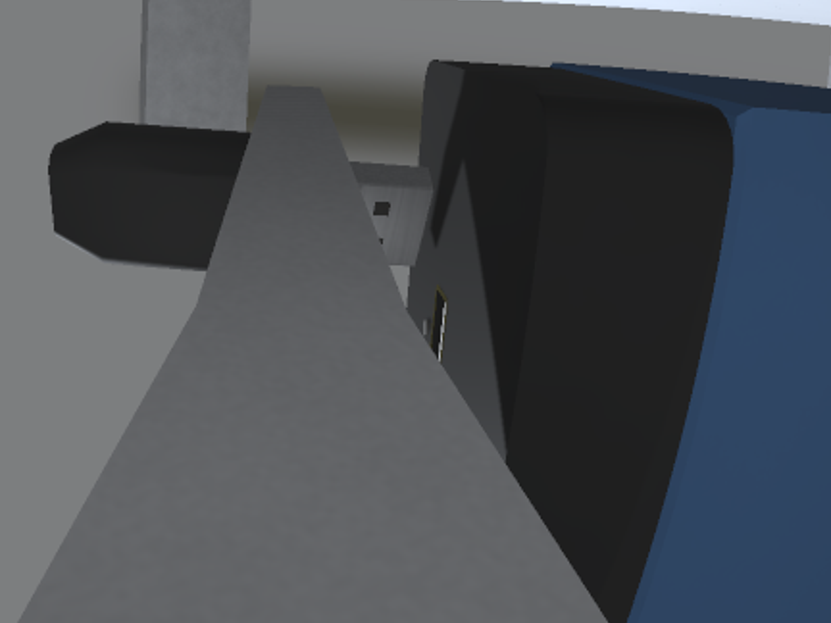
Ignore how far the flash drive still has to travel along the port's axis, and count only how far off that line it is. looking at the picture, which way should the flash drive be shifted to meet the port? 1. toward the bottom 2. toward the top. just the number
1
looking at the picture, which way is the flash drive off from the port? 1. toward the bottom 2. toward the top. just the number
2
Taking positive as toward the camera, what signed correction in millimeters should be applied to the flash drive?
+2 mm
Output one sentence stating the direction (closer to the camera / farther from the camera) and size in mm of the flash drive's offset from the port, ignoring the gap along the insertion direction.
The flash drive is 2 mm farther from the camera.
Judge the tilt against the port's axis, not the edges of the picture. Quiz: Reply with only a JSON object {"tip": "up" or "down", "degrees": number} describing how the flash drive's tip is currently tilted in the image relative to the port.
{"tip": "down", "degrees": 2}
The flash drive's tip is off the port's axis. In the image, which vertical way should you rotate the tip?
Up
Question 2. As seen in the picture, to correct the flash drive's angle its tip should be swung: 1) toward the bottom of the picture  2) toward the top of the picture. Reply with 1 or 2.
2
